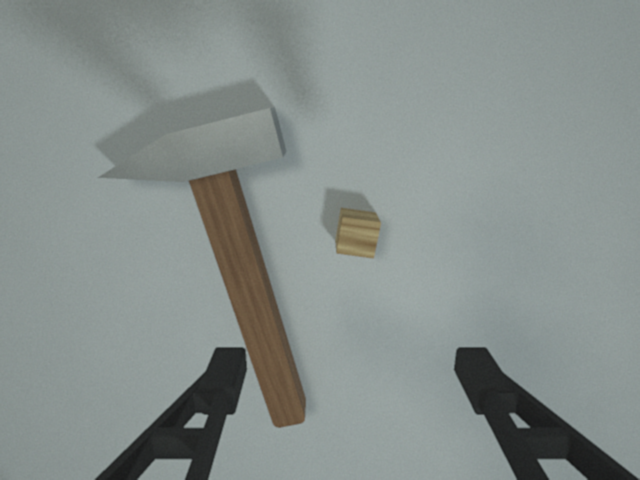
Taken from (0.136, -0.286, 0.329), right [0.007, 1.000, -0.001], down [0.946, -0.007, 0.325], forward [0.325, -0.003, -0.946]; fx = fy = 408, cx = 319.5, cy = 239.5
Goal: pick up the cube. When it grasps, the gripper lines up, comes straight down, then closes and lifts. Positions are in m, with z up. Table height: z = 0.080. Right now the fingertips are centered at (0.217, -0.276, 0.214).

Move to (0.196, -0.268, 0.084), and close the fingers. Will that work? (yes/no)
no
